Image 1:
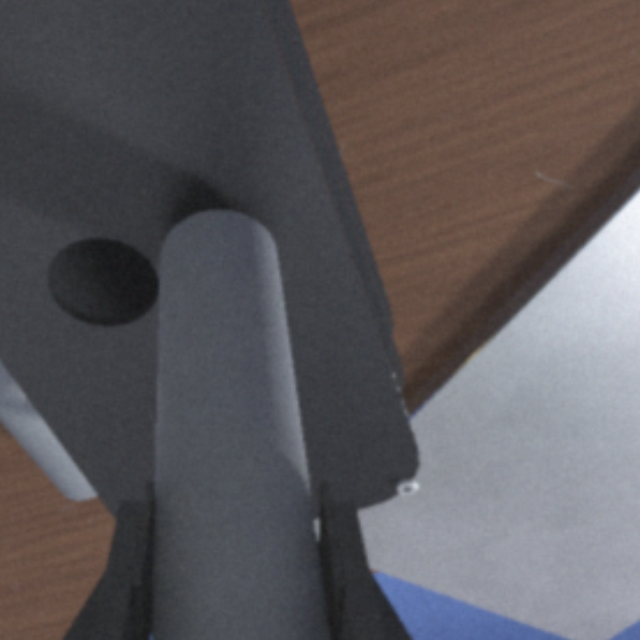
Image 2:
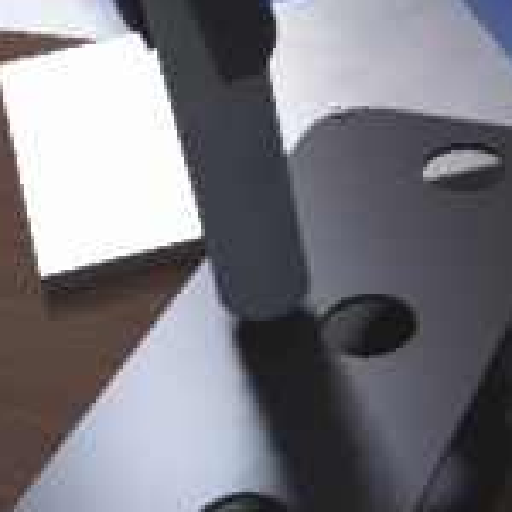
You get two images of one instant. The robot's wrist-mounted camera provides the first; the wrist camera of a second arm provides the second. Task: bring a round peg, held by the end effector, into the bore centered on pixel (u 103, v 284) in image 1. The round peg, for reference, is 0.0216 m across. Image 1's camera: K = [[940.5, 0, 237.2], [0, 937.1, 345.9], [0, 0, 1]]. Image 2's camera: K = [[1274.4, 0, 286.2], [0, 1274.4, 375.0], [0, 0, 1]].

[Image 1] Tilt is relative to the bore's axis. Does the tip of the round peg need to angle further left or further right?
Further right
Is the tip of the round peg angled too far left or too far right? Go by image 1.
Too far left
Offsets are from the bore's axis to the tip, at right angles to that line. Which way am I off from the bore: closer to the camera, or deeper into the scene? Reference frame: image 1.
Closer to the camera.
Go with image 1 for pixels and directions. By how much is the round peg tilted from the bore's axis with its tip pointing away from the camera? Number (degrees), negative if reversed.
2
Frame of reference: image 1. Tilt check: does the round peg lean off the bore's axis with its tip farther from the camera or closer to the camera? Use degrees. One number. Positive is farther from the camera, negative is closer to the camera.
2
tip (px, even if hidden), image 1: [218, 254]
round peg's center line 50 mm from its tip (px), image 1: [229, 448]
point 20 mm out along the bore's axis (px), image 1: [91, 351]
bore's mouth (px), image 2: [368, 324]
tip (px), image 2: [265, 295]
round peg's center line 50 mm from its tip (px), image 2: [223, 107]
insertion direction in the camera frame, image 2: [0.11, 0.72, 0.68]
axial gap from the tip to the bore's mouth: 4 mm
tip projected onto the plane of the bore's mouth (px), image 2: [267, 307]
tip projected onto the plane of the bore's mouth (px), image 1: [218, 242]
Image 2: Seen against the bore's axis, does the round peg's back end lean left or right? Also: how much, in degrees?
left, 3°
